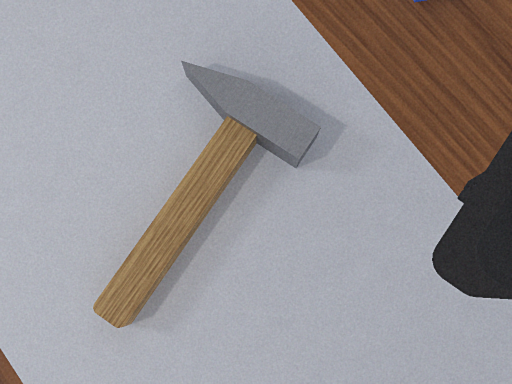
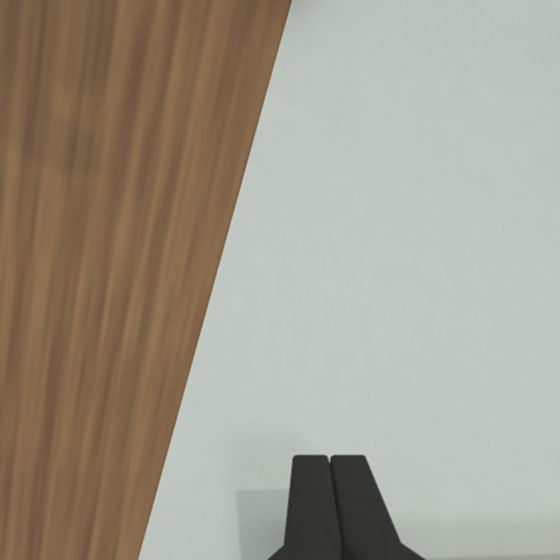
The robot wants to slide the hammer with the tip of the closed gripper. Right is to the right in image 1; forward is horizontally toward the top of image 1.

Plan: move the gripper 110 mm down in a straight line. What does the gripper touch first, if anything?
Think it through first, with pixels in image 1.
Path of the gripper's tip: [470, 194] to [413, 218]
Height above the table: 95 mm to -15 mm
After 97 mm, a finger hits the table at [412, 213].
Answer: The table
